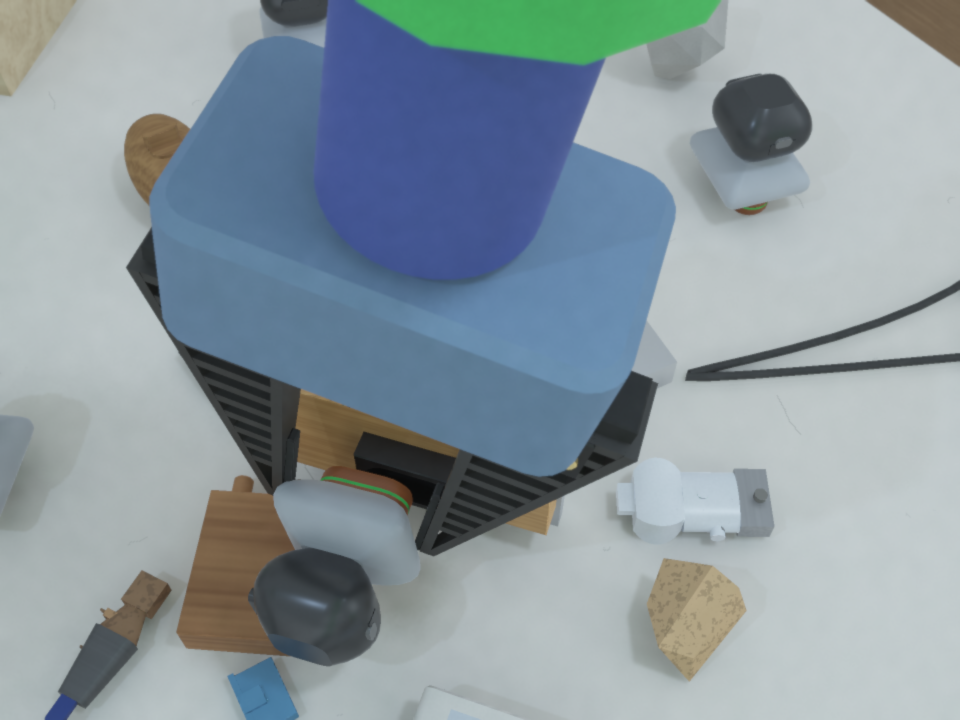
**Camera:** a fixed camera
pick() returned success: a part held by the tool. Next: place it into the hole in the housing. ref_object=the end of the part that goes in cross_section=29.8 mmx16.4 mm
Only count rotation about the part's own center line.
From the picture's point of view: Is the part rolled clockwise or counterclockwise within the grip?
counterclockwise
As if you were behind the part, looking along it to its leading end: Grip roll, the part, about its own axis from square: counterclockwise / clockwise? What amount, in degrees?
counterclockwise, 16°
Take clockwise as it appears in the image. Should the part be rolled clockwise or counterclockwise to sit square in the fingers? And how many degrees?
clockwise, 16°
